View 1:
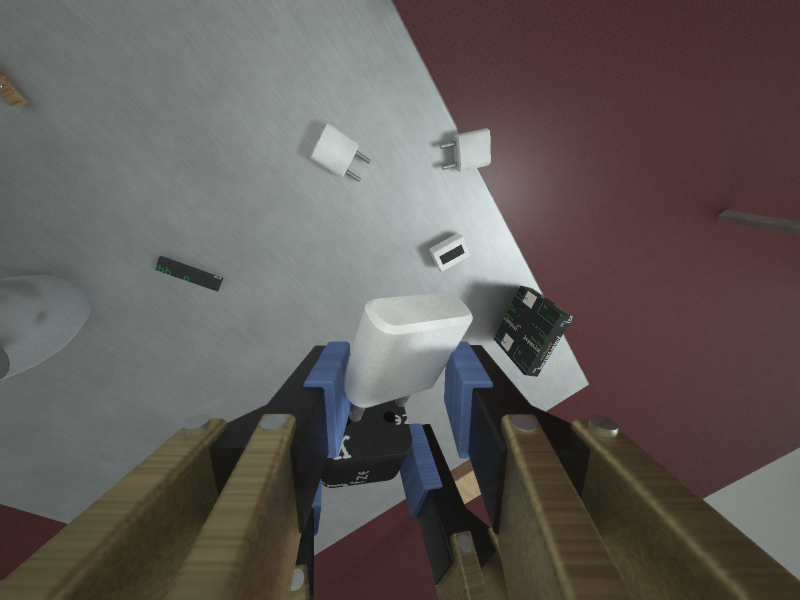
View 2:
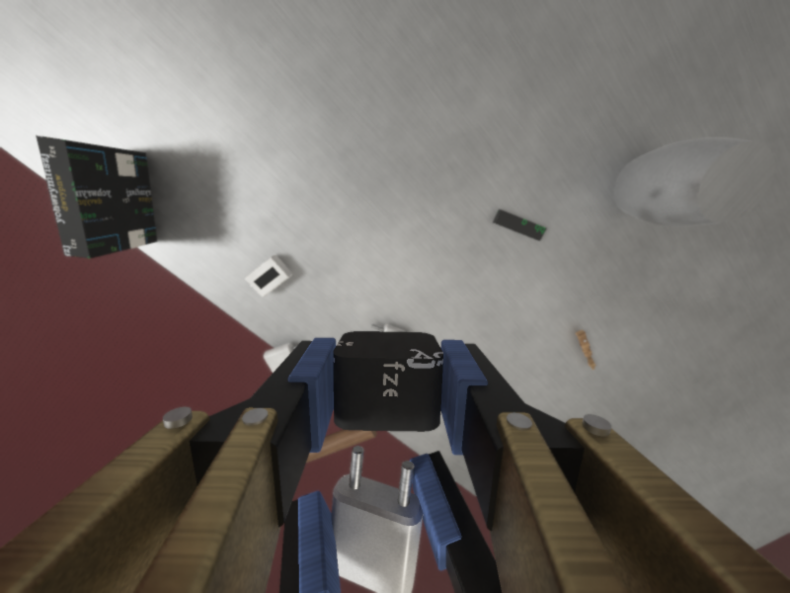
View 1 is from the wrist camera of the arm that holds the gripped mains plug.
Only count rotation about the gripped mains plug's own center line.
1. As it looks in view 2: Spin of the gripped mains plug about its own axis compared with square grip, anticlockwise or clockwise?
clockwise

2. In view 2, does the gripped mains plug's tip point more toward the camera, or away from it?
toward

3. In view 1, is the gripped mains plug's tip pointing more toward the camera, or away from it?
away

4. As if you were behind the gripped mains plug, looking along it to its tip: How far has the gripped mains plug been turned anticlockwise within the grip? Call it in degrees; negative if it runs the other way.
+29
